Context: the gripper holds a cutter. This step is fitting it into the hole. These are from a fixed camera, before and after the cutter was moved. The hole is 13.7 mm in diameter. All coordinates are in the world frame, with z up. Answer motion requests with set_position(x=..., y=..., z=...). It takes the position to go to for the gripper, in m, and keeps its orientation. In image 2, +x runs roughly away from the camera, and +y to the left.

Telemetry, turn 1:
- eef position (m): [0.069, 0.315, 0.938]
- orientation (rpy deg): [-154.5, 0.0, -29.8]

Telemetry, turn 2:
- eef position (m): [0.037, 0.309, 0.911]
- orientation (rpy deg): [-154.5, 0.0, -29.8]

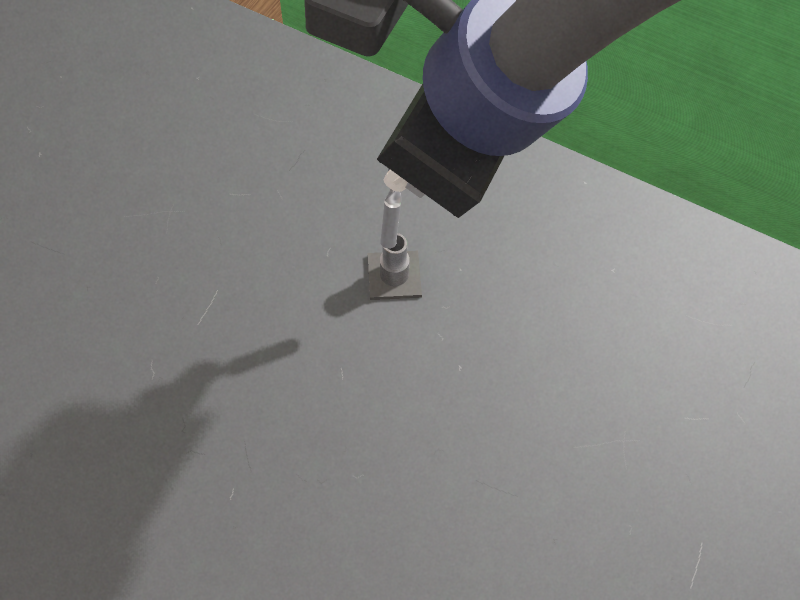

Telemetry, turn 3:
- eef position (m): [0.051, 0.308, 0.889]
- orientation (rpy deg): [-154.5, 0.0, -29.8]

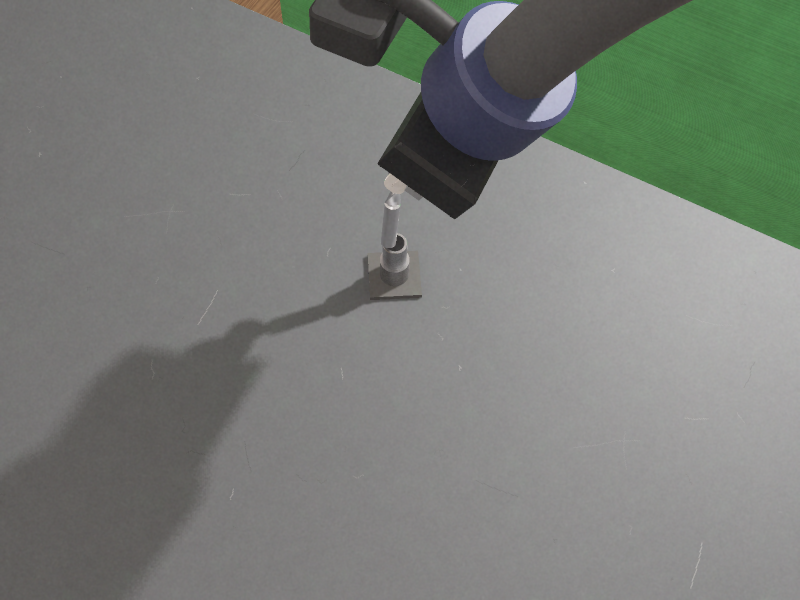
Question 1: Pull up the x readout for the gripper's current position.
0.051
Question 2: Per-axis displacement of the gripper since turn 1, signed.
[-0.018, -0.007, -0.049]
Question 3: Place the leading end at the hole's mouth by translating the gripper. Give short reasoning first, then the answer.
Now at [0.051, 0.308, 0.889]
Move by [0.002, -0.005, -0.002]
x: 0.051 + 0.002 = 0.053
y: 0.308 - 0.005 = 0.303
z: 0.889 - 0.002 = 0.887
Final answer: set_position(x=0.053, y=0.303, z=0.887)
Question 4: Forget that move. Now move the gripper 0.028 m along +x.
set_position(x=0.079, y=0.308, z=0.889)
